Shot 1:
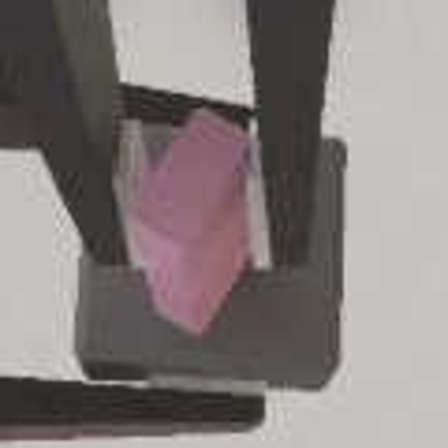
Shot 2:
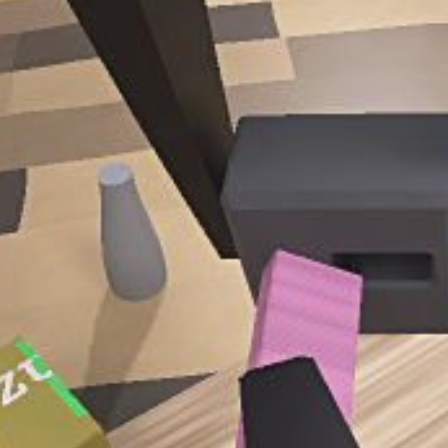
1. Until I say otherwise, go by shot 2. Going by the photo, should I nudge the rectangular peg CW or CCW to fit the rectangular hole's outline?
Nudge it 28.2° CCW.

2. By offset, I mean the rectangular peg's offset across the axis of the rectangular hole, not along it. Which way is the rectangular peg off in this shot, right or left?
It's off to the left.

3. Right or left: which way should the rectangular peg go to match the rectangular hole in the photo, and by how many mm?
Right, 11.0 mm

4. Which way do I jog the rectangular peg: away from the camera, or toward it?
toward

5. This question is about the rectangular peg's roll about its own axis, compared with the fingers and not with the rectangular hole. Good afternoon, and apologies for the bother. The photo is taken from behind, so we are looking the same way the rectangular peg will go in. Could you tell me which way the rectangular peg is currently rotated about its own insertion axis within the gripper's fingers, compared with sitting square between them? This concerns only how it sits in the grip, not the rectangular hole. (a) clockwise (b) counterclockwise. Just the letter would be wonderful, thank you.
a
